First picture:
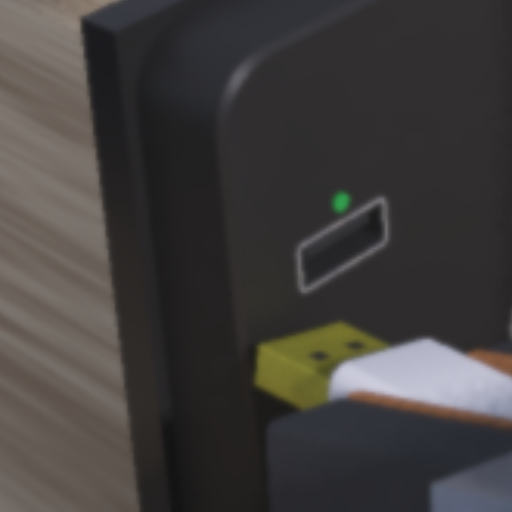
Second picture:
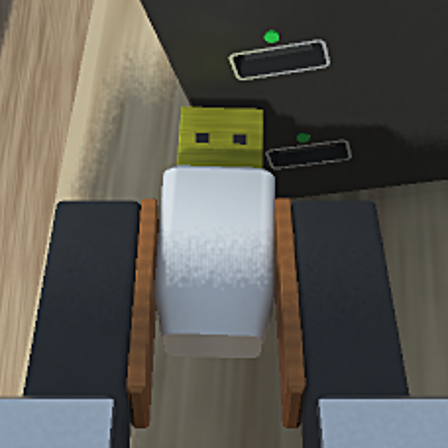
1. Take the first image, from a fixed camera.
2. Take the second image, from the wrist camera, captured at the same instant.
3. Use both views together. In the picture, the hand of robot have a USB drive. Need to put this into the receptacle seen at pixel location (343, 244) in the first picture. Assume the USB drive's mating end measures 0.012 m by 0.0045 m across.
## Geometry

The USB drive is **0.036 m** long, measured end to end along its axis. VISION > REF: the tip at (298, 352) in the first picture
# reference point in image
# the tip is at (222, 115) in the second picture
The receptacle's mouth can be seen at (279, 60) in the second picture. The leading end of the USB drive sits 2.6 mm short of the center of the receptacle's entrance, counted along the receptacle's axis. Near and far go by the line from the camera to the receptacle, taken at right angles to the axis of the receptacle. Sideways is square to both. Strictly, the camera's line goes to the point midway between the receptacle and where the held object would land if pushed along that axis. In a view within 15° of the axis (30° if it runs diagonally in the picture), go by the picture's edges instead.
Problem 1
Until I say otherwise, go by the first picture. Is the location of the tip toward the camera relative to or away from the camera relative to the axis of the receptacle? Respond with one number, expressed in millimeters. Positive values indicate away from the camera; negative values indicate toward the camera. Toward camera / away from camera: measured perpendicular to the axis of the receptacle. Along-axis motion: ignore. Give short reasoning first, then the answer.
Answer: The first picture: tip at (298, 352), receptacle at (343, 244)
The second picture: tip at (222, 115), receptacle at (279, 60)
Let g be the gap along the axis, d the offset away from the first picture's camera, and s the offset downward in the first picture
s ≈ 12.2 mm
In the first picture it looks 0.3 mm out along the axis: 0.78 g + 0.63 d - 0.02 s = 0.3
In the second picture it looks -8.7 mm across the axis (right is positive): 0.84 d - 0.55 s = -8.7
Solving: g = 2.6 mm, d = -2.4 mm
So: -2.4

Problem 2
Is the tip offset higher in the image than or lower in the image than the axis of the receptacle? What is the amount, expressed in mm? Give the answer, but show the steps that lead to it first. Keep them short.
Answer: Tip at (298, 352), receptacle at (343, 244)
Gap along the axis ≈ 2.6 mm
Pushed straight in, it lands at (280, 344)
Its miss has a component of 116.6 px down in the image
Scale that way ≈ 9.53 px/mm
Offset = 116.6 / 9.53 = 12.2 mm
So: Lower, 12.2 mm

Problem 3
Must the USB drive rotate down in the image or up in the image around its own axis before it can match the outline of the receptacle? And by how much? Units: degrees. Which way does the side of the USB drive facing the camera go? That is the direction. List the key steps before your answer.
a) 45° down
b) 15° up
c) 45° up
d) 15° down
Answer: Across its tip, its midline runs from (295, 372) to (300, 332)
Matched to the receptacle, that would run from (299, 370) to (296, 334)
So it's rolled about 15° up in the image
So: d

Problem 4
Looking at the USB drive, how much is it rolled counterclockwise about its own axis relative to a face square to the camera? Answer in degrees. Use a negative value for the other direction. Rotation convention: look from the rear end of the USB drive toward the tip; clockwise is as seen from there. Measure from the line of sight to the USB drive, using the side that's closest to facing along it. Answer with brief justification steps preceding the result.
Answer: Across its tip, its midline runs from (295, 372) to (300, 332)
Square to the camera, that would run from (288, 372) to (307, 333)
So it's rolled about 30° counterclockwise
So: +30

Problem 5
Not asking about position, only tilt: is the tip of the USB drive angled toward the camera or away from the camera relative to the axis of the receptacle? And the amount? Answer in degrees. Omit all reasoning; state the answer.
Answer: Away, 2°
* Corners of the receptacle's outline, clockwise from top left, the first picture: (299, 248), (382, 200), (385, 240), (303, 290)
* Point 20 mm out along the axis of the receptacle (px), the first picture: (481, 306)
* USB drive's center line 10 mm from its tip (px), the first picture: (364, 385)
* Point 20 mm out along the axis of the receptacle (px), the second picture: (283, 181)
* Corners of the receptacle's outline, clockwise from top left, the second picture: (231, 56), (321, 41), (327, 64), (239, 78)
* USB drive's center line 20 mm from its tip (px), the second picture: (217, 233)
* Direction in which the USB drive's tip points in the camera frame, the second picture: [0.04, -0.85, 0.52]
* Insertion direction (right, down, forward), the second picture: [0.01, -0.86, 0.51]
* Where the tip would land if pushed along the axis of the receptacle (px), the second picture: (222, 101)
